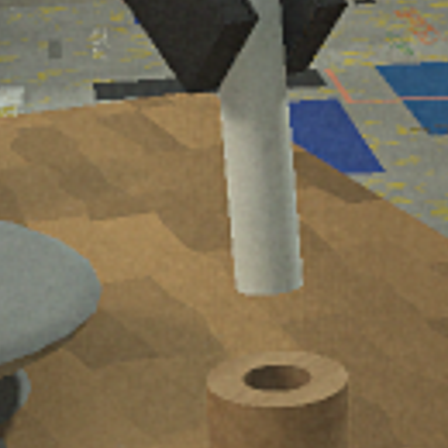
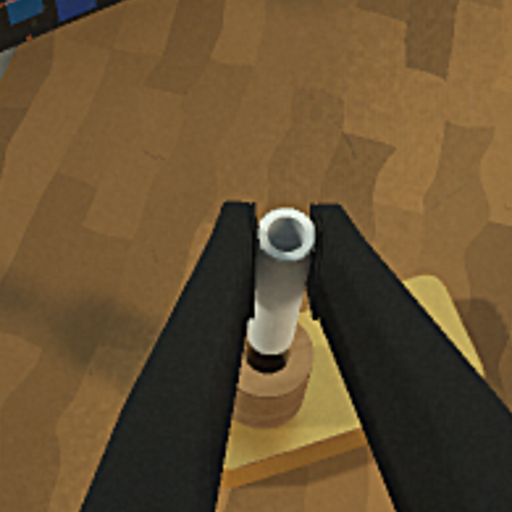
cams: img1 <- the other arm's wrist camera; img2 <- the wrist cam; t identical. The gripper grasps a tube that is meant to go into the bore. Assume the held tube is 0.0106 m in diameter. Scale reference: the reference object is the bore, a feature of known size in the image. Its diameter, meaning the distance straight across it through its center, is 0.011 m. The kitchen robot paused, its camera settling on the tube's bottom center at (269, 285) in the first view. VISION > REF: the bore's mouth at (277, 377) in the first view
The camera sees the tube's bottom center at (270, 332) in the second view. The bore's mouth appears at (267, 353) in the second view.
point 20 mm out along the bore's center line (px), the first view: (274, 260)
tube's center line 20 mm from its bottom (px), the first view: (259, 162)
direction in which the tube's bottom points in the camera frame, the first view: [0.10, 0.98, 0.17]
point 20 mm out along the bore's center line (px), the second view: (272, 318)
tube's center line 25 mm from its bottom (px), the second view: (277, 293)
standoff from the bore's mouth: 15.4 mm
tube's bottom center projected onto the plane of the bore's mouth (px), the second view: (267, 358)
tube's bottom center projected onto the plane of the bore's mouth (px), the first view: (271, 375)
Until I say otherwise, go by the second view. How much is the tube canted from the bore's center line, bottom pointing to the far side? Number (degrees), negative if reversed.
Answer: 5
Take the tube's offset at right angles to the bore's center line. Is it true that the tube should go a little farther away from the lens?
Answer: Yes
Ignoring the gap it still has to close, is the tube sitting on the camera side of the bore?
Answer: Yes
